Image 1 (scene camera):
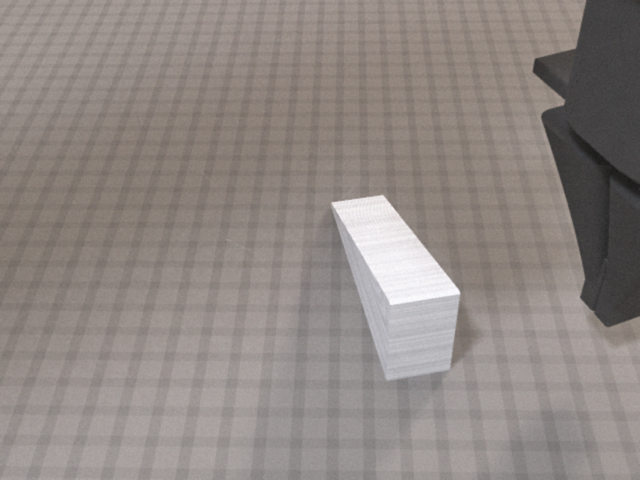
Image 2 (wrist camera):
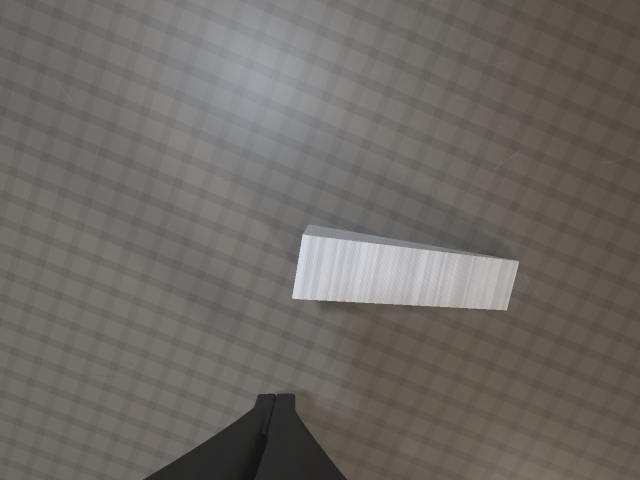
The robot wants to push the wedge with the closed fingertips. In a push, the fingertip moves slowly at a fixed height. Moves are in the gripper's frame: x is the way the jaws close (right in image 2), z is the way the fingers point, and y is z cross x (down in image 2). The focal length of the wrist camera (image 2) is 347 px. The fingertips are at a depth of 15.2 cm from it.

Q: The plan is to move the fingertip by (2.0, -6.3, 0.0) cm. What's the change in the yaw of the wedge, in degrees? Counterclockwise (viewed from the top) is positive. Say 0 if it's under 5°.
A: -20

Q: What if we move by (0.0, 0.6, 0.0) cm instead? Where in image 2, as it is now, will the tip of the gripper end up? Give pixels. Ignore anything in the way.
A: (277, 423)

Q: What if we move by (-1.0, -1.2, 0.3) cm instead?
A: (255, 382)
